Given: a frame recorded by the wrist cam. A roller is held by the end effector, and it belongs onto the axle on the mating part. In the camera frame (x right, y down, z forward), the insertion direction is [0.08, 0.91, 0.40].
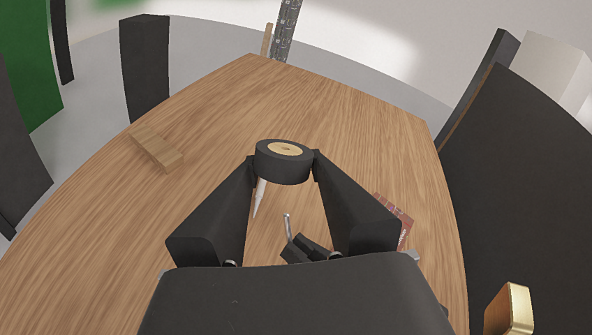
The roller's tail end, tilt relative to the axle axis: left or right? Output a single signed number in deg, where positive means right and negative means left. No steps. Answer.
15
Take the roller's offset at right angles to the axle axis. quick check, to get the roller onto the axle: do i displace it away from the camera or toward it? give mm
toward the camera, 5 mm
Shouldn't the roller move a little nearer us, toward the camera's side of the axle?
Yes
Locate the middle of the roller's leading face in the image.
[281, 171]
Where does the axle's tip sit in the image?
[285, 213]
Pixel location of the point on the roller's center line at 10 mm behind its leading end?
[283, 158]
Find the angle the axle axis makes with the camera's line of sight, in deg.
55
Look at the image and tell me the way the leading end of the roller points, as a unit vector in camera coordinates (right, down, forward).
[-0.19, 0.91, 0.38]
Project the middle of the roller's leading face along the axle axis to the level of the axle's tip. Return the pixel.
[285, 210]
